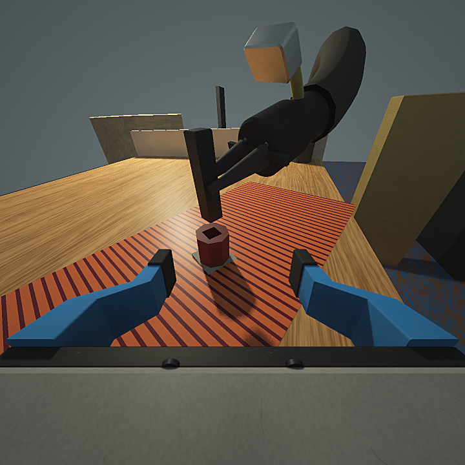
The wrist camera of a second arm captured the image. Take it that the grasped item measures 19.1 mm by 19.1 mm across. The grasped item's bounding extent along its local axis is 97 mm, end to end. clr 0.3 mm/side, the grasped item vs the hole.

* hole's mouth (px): (211, 232)
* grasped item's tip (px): (212, 217)
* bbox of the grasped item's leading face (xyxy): [202, 212, 221, 223]
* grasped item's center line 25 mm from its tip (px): (209, 200)
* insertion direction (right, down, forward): [-0.01, 0.79, 0.62]
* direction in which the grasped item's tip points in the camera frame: [0.07, 0.79, 0.61]
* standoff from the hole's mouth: 23.1 mm
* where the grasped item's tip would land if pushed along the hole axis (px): (213, 232)
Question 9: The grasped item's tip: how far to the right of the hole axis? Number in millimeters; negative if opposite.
2.0
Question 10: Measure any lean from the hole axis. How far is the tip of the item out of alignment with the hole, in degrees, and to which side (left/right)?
4 degrees, right
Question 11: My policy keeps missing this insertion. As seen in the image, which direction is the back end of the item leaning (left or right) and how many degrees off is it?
Left, 4 degrees
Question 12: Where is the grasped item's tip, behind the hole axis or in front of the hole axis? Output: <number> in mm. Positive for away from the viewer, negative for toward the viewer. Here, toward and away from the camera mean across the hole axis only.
0.9
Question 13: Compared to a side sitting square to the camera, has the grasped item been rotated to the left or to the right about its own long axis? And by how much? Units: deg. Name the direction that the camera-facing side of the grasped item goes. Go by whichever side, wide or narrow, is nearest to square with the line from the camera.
31 deg right
